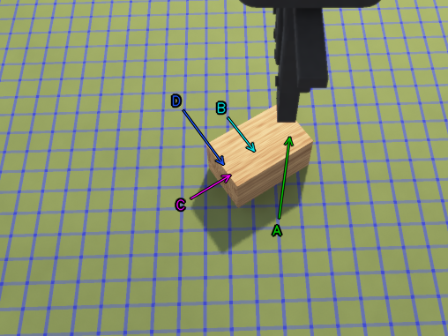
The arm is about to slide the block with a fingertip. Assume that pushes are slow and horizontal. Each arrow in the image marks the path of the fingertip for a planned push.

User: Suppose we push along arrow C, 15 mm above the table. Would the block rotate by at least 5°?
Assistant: No
